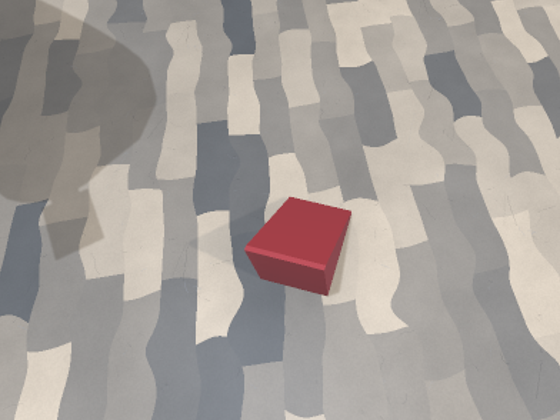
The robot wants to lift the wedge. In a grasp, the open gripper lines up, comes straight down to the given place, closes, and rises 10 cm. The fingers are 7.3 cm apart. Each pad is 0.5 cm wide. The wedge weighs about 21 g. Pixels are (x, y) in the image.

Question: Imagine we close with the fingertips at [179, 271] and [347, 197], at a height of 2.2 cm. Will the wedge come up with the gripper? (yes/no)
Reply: no
